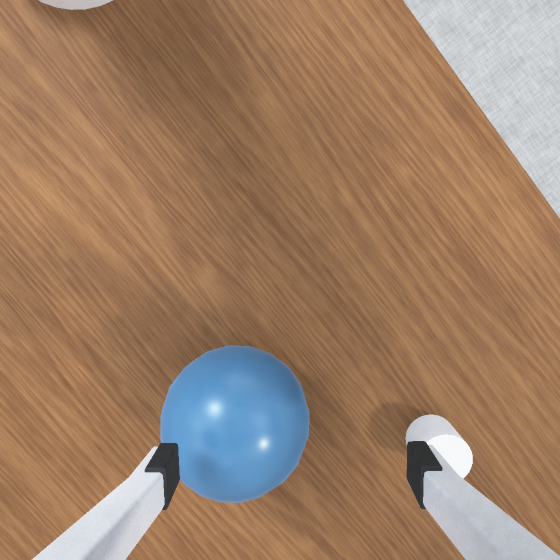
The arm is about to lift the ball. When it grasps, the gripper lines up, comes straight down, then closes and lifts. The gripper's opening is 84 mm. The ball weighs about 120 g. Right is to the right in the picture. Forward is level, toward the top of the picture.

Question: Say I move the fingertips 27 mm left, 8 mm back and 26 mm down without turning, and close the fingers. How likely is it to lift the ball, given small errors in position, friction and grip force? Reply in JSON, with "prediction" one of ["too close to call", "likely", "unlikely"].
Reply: {"prediction": "unlikely"}
